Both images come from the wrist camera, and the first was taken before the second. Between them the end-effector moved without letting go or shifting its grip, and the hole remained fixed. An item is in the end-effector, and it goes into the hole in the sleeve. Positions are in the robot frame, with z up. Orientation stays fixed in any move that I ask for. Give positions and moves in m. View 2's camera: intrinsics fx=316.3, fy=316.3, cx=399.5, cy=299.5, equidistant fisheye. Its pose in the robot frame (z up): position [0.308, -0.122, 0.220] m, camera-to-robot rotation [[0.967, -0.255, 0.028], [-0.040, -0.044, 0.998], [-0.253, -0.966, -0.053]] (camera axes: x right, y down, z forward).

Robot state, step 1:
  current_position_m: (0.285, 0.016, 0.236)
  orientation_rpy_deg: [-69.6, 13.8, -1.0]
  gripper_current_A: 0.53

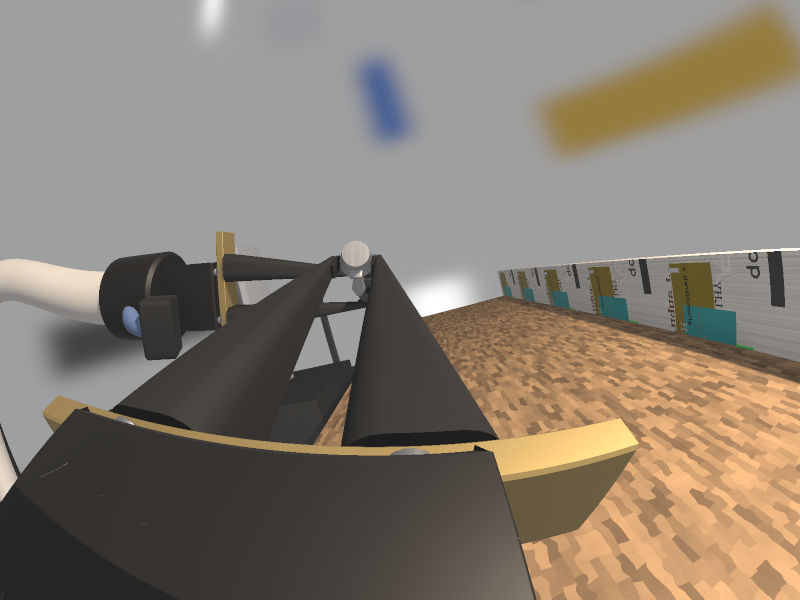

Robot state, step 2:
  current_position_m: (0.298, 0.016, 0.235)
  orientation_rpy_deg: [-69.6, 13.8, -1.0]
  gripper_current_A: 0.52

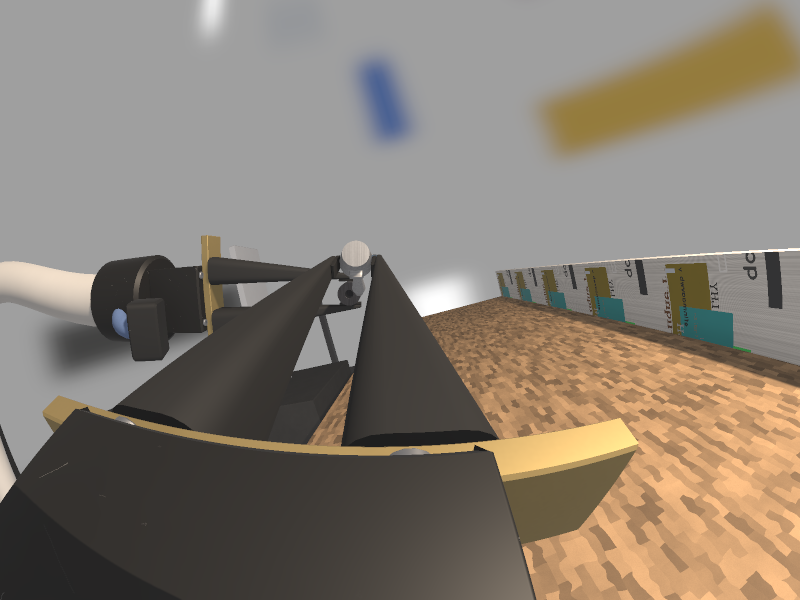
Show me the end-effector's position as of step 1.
(0.285, 0.016, 0.236)
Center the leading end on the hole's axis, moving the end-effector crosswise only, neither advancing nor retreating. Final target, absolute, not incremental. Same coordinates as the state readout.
(0.290, 0.016, 0.235)
